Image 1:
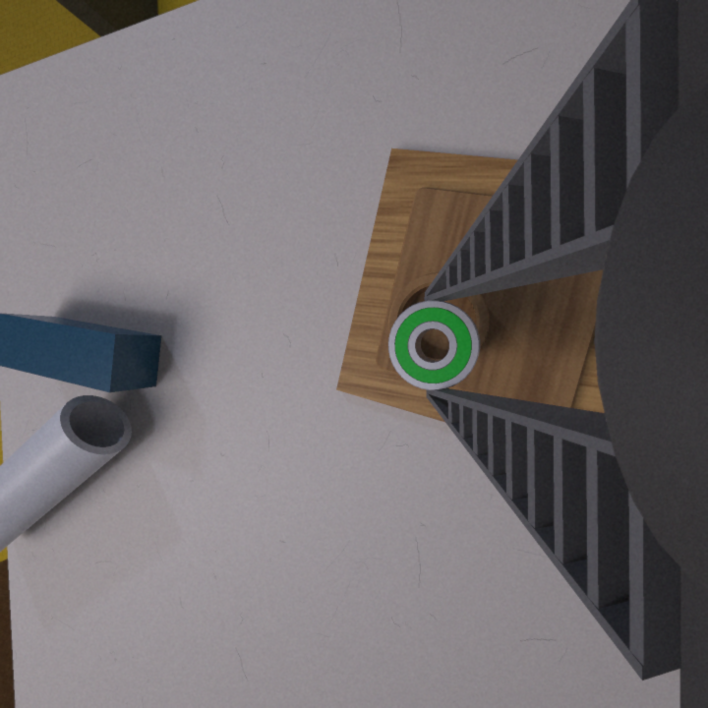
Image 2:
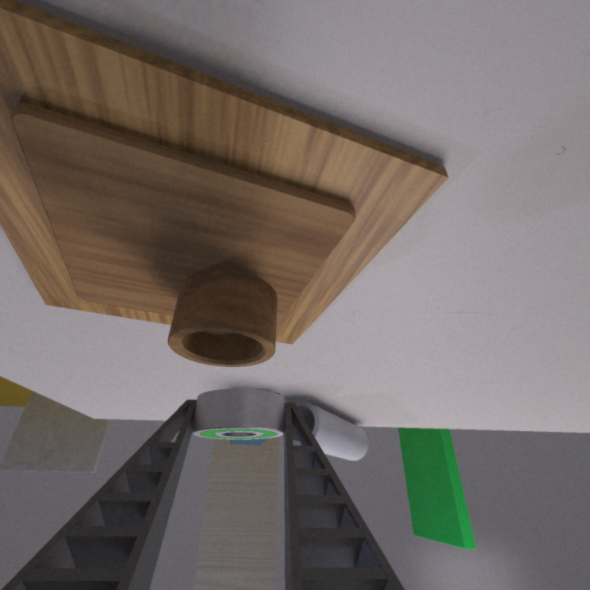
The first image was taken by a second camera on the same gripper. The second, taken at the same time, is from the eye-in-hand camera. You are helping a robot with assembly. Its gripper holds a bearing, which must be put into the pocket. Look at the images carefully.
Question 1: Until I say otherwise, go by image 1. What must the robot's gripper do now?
Move the bearing 1.7 mm to the left and 8.3 mm toward the top of the picture. Then push it straight in.
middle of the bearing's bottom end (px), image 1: (436, 344)
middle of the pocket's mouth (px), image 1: (436, 322)
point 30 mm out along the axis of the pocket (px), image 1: (426, 316)
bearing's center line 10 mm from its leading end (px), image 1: (432, 345)
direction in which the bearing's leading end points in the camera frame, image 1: [0.33, -0.06, 0.94]
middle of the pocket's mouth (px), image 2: (222, 349)
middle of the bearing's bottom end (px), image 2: (241, 399)
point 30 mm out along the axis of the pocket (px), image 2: (209, 442)
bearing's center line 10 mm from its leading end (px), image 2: (239, 432)
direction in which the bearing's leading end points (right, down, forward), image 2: [-0.02, -0.86, 0.50]
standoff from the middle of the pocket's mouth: 17.2 mm
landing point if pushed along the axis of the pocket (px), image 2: (246, 349)
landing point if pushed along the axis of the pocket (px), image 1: (441, 344)
